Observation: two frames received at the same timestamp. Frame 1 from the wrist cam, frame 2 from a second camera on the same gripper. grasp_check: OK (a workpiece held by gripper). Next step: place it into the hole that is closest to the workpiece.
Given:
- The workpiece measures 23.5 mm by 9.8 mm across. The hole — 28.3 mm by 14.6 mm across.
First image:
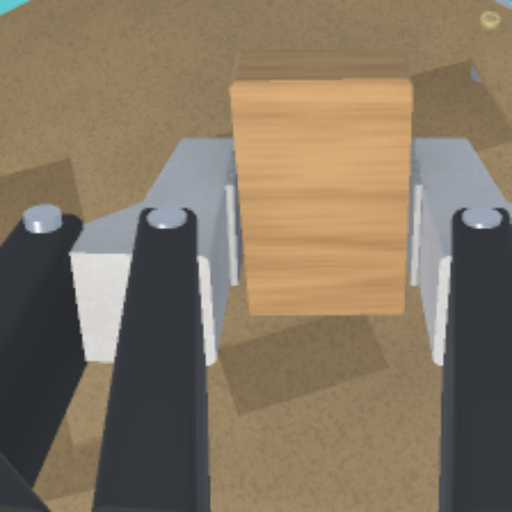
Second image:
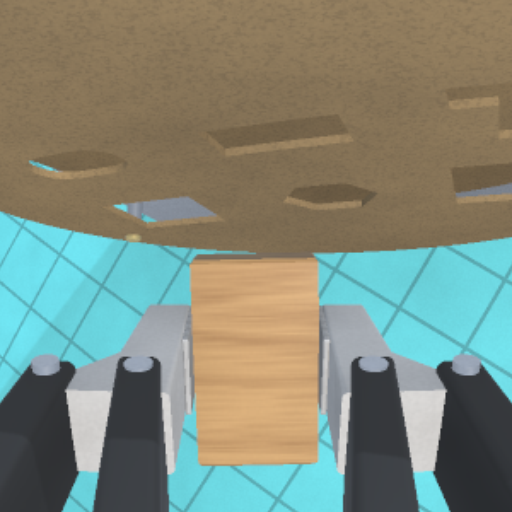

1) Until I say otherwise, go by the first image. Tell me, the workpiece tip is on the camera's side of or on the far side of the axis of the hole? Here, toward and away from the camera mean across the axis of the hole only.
Camera's side

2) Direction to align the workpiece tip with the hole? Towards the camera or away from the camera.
Away

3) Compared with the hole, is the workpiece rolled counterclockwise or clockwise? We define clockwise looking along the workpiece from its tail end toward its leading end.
Clockwise

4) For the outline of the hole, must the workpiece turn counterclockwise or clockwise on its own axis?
Counterclockwise

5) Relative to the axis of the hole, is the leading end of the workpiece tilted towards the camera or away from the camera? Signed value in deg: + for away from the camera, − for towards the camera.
-19

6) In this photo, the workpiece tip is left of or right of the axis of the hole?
Right

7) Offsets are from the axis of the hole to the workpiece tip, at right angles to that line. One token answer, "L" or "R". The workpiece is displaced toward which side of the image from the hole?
R

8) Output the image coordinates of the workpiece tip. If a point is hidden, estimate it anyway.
(326, 296)

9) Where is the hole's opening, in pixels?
(301, 357)

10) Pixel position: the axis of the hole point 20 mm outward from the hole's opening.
(298, 306)

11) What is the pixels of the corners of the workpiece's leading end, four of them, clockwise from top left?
(258, 279), (395, 277), (399, 314), (254, 315)

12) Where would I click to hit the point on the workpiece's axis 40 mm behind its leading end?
(321, 71)

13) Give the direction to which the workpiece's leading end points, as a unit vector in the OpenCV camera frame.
[0.02, 0.87, 0.49]

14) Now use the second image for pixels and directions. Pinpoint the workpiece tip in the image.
(254, 256)

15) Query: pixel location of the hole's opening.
(277, 136)

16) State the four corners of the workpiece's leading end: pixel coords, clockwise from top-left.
(197, 254), (310, 251), (314, 257), (193, 260)

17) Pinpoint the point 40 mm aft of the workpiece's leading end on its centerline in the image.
(258, 451)

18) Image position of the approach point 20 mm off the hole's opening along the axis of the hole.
(277, 234)

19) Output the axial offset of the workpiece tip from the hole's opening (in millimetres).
24 mm

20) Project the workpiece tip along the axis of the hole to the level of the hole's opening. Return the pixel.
(254, 135)

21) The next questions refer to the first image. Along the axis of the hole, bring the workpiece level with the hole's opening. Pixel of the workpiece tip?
(326, 360)

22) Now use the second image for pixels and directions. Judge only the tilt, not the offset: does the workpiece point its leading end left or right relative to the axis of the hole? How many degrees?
Left, 1°
